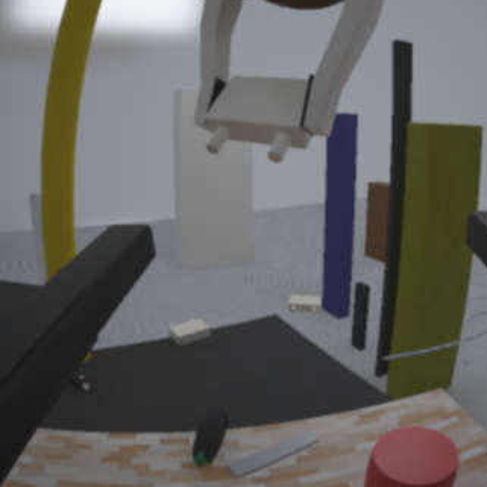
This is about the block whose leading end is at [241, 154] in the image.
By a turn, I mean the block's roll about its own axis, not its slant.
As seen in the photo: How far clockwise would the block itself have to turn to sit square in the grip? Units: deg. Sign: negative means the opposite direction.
-6
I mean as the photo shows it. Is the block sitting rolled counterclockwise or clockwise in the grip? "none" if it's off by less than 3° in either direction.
clockwise
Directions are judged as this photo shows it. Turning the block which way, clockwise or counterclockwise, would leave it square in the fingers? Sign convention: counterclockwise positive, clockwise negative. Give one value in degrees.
+6
